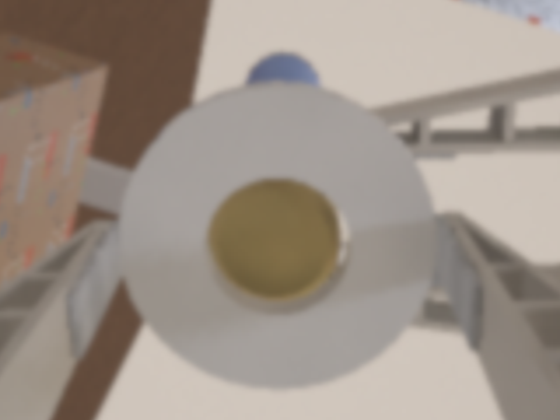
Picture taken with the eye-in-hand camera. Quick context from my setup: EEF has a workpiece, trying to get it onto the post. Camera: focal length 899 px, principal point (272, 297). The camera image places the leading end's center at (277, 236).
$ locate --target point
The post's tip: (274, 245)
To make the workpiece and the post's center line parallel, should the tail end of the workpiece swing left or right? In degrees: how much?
0.1° left
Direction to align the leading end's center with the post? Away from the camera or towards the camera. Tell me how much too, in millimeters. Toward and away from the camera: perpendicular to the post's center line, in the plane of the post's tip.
1.9 mm away
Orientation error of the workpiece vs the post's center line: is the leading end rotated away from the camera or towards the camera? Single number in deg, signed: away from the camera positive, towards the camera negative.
-0.2
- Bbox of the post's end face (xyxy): [217, 190, 330, 296]
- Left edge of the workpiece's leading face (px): (124, 228)
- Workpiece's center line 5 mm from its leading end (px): (277, 246)
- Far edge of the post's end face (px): (271, 297)
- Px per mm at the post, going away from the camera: 5.3
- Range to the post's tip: 16.0 cm
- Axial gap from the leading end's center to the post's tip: 1.1 mm
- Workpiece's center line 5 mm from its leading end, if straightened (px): (277, 246)
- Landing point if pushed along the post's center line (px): (278, 234)
